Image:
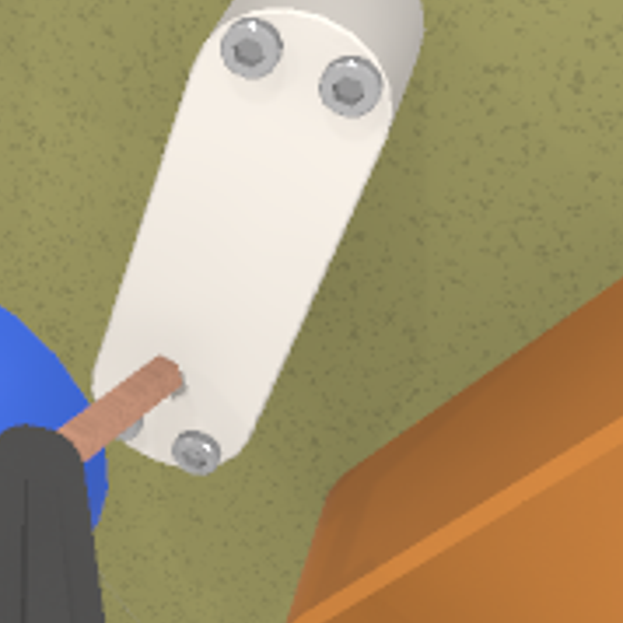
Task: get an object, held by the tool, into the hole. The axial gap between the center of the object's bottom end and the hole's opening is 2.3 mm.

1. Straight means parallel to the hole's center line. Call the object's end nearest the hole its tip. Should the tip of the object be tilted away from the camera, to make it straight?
No

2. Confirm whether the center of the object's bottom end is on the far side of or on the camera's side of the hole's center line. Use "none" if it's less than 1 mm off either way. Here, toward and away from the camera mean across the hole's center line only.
Camera's side

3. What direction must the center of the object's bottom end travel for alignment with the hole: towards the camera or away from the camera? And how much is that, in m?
0.0038 m away

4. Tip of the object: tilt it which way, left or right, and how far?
17° to the left

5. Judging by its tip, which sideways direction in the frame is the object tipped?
Right

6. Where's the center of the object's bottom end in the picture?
(166, 373)

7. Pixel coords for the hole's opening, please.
(163, 382)

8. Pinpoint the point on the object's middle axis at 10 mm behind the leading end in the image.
(120, 407)

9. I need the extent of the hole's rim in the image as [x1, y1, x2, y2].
[142, 364, 185, 400]

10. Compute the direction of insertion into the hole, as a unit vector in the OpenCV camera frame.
[0.39, -0.54, 0.75]

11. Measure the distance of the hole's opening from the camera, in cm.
16.9 cm

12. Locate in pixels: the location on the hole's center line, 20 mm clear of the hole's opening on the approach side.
(110, 489)

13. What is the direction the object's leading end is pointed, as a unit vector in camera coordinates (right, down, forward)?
[0.61, -0.34, 0.72]

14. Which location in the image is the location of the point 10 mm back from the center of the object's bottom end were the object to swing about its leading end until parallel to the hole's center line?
(139, 424)

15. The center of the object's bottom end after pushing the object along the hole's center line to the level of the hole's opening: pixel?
(171, 361)

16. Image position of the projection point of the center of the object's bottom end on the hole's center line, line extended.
(158, 394)
